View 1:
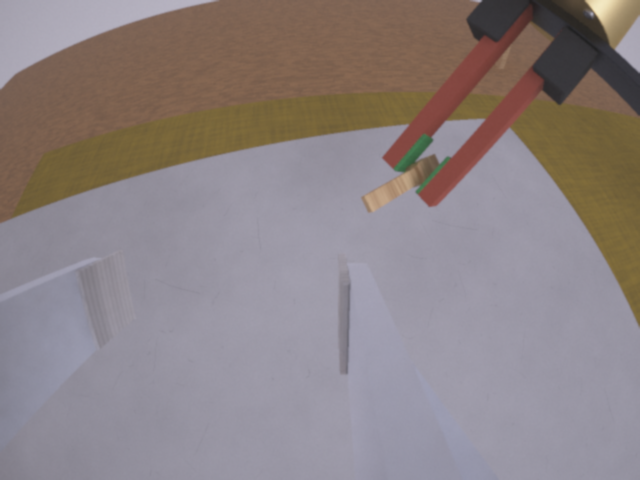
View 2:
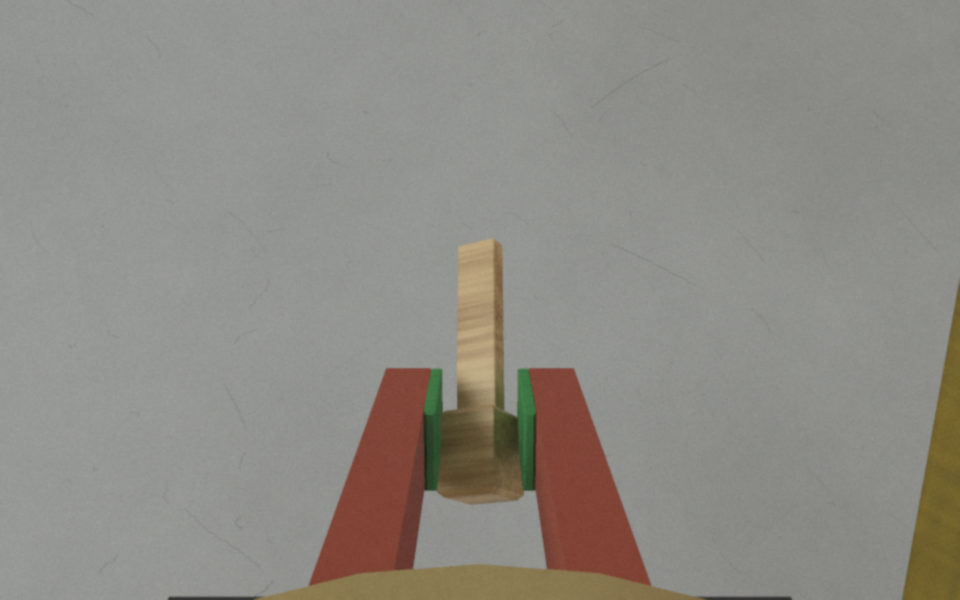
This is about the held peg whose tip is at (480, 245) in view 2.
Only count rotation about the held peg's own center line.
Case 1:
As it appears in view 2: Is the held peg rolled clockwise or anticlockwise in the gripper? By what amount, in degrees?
Anticlockwise, 29°
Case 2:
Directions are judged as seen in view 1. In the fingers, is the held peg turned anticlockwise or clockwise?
Clockwise
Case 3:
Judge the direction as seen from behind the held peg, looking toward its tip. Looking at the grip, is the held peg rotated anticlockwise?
Yes
